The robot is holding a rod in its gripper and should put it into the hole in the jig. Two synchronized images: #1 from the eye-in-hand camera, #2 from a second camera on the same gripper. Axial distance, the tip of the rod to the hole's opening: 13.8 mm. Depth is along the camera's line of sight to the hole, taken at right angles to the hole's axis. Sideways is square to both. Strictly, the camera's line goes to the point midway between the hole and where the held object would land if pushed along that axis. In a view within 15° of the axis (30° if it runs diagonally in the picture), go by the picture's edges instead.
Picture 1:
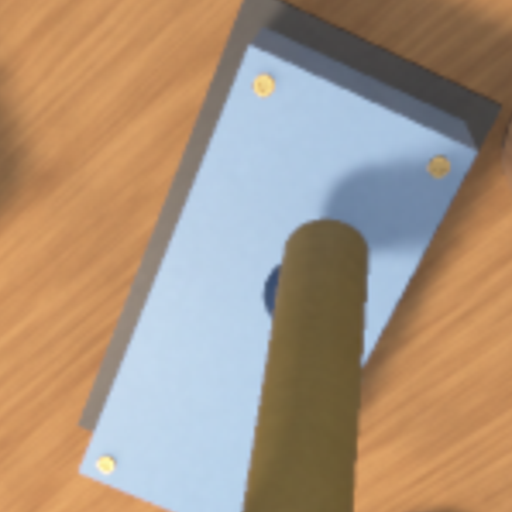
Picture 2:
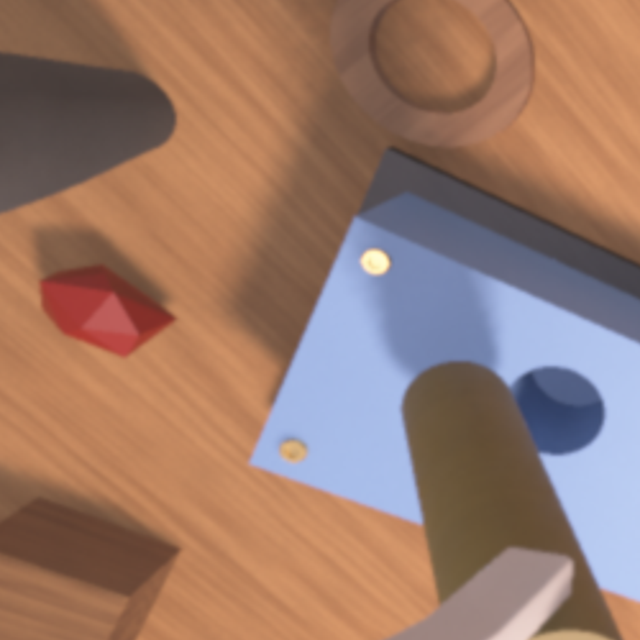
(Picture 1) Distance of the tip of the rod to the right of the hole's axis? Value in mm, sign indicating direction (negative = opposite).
3.5

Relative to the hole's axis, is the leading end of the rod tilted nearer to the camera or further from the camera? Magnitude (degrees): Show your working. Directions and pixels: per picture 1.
If it were straight, the rod would be seen about 17° from end-on
It's seen about 34° from end-on
Its rear end leans 34 - 17 = 17° further from the camera, so its leading end points nearer to the camera
Answer: Nearer, 17°

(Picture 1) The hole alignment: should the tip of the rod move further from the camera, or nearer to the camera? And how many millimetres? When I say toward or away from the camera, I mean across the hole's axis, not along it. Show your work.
Picture 1: leading end at (326, 256), hole at (304, 295)
Picture 2: leading end at (459, 408), hole at (554, 411)
Let g be the gap along the axis, d the offset away from picture 1's camera, and s the offset to the right in picture 1
s ≈ 3.5 mm
In picture 1 it looks -8.1 mm out along the axis: 0.33 g + 0.94 d - 0.02 s = -8.1
In picture 2 it looks 5.6 mm out along the axis: 0.35 g - 0.29 d - 0.89 s = 5.6
Solving: g = 13.8 mm, d = -13.4 mm
Answer: Further, 13.4 mm
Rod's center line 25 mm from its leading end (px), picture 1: (317, 336)
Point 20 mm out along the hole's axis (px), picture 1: (299, 329)
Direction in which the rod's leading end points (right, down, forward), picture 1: [0.13, -0.72, 0.68]
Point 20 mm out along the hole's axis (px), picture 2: (536, 449)
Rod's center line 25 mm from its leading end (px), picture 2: (477, 464)
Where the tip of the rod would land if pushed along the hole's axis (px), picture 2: (476, 384)
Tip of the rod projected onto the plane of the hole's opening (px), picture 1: (328, 236)
